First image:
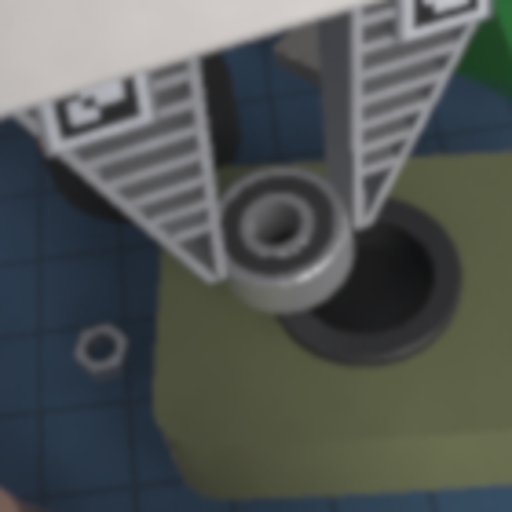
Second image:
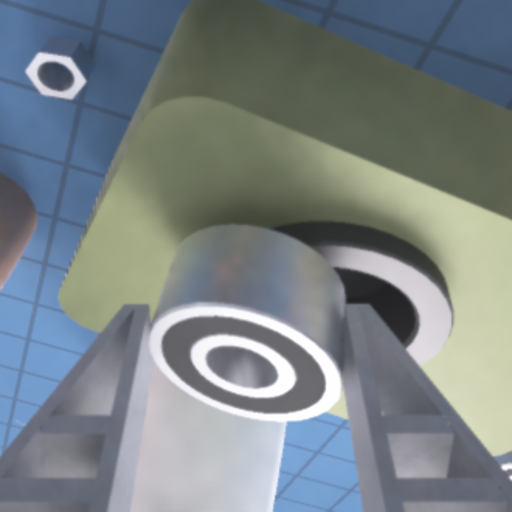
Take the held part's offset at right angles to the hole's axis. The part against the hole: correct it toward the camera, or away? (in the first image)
toward the camera

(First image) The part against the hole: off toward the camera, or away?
away

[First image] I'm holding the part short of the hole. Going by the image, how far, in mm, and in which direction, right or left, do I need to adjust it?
13.6 mm, right

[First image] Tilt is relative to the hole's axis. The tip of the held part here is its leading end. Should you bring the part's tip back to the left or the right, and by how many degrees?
The left, 5°

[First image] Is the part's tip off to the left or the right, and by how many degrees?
The right, 5°

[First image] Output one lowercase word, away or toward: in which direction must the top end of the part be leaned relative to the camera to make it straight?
away

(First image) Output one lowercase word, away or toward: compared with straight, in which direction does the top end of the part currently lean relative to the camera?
toward
